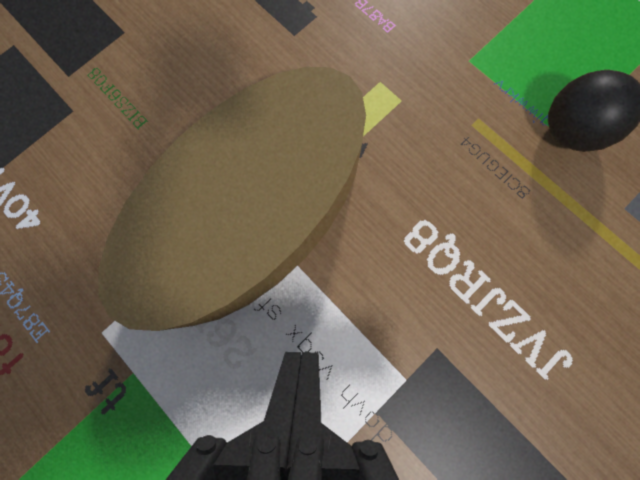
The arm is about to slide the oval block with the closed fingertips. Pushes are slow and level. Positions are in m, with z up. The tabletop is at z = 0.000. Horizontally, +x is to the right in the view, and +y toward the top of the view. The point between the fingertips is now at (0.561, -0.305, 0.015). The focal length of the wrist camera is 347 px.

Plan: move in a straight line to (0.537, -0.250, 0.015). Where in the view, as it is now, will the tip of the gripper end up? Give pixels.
(242, 227)

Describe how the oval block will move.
It slides, and turns clockwise by about 15° (seen from above).

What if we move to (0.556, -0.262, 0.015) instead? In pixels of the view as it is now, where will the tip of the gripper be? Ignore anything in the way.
(289, 255)
